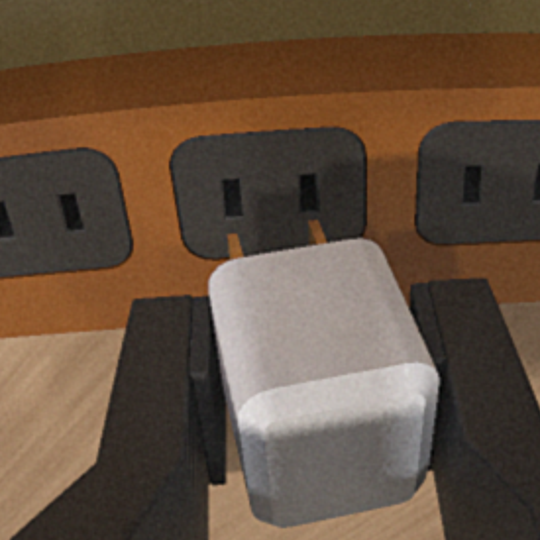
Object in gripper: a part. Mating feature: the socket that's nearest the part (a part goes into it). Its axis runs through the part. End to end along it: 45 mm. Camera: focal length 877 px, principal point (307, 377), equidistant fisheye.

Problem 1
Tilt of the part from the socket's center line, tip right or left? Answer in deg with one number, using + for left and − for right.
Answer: 10
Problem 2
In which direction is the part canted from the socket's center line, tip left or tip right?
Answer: left
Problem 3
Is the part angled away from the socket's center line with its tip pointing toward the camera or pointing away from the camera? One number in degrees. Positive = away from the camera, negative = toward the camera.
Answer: 0
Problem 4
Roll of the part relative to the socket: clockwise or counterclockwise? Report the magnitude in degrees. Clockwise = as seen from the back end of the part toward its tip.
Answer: 0°
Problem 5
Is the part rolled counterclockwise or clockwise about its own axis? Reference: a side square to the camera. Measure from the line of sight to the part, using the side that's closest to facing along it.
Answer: clockwise
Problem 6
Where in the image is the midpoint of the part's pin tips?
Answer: (273, 241)
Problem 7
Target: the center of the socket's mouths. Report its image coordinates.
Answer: (270, 196)
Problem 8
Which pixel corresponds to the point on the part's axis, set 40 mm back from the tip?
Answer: (336, 436)
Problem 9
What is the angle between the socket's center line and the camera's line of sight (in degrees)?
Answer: 35°
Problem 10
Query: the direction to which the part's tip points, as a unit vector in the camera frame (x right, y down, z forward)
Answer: [-0.22, -0.71, 0.66]
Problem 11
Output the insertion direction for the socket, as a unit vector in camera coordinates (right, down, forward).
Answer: [-0.05, -0.73, 0.68]
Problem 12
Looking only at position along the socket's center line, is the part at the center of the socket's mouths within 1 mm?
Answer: no
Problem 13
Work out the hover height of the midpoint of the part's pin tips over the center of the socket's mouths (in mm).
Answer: 12 mm
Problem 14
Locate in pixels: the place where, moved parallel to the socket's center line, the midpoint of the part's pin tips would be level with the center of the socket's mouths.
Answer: (271, 197)
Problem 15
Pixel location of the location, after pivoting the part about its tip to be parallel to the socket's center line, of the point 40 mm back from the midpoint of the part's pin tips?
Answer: (282, 441)
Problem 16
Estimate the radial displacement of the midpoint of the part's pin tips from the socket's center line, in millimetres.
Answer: 0 mm
